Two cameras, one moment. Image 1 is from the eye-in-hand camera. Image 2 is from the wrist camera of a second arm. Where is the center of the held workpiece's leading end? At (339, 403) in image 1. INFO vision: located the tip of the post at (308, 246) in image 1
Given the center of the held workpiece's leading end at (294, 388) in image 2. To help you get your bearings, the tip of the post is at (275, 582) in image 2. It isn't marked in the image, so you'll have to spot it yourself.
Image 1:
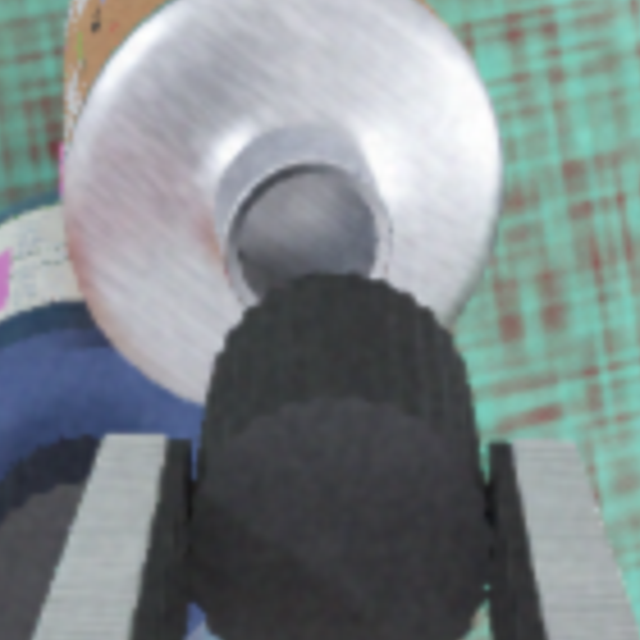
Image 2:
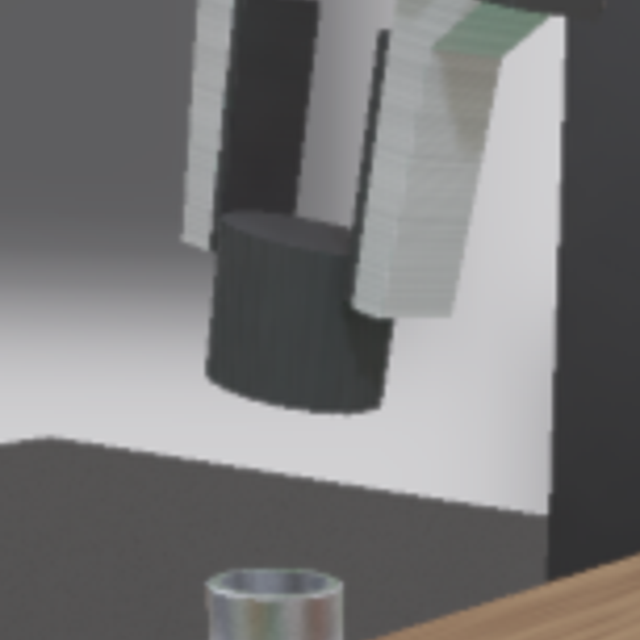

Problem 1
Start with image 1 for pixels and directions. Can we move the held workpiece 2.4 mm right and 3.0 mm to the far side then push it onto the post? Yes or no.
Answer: No. That move goes the wrong way. Swing the held workpiece's rear end 10° right, pivoting on its leading end. Shift the held workpiece 2.4 mm right and 3.0 mm to the near side. Then guide it straight on.
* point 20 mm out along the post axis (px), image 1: (334, 319)
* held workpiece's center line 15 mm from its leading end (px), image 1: (339, 487)
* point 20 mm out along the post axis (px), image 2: (273, 461)
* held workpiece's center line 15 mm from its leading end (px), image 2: (306, 294)
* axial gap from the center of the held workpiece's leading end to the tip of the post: 31.4 mm
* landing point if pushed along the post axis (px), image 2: (297, 580)
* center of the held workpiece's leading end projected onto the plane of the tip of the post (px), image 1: (298, 275)

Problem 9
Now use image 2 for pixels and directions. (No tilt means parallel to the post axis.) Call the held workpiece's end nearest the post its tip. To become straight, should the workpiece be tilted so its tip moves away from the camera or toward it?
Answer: It should be tilted so its tip moves toward the camera.

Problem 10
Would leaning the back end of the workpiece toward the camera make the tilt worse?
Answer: Yes
